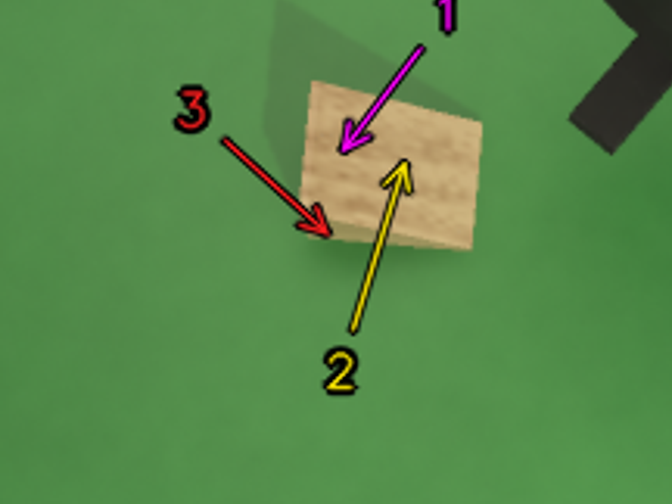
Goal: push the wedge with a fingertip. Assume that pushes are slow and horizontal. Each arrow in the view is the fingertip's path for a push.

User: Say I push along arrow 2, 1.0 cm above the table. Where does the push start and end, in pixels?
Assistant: From (353, 329) to (404, 164)

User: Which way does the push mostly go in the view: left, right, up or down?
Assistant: up

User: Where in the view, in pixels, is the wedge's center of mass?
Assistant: (371, 170)

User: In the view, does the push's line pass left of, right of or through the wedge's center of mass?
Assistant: Right of it

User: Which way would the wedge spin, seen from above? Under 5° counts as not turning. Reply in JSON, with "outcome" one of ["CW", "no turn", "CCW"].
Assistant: {"outcome": "CCW"}
